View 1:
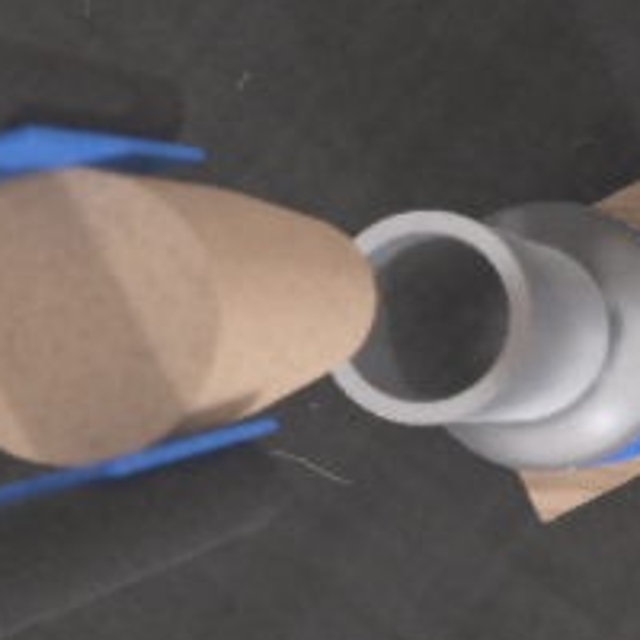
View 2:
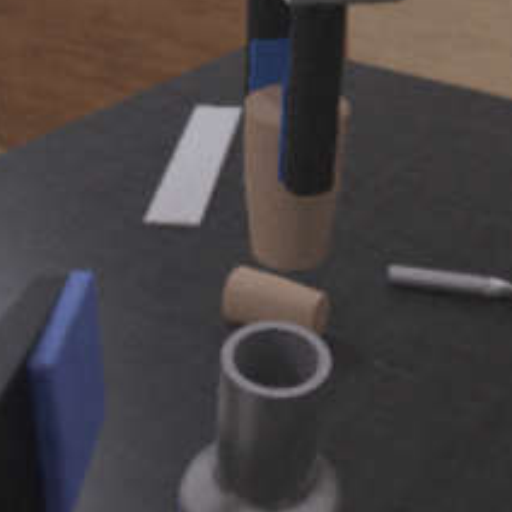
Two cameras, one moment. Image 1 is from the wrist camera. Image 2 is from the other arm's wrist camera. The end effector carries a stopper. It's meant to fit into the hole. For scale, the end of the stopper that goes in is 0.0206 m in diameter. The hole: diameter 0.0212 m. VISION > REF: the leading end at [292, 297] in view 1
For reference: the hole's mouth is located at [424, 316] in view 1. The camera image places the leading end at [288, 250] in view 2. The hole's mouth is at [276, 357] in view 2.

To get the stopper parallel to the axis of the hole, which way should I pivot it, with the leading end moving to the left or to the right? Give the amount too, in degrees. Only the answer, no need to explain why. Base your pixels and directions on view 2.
Left, 2°
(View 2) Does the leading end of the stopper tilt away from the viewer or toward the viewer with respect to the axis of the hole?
Toward
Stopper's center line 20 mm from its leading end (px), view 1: [185, 306]
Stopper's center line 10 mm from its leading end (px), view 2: [291, 212]
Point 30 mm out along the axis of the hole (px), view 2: [286, 261]
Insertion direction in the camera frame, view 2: [-0.11, 0.81, 0.58]
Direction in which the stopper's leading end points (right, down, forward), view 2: [-0.07, 0.87, 0.49]
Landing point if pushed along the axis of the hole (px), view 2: [277, 357]
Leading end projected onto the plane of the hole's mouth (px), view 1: [422, 317]
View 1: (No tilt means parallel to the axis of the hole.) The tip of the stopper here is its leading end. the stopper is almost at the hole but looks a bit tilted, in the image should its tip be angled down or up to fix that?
its tip should be angled down.
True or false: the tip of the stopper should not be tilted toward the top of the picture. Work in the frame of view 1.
True
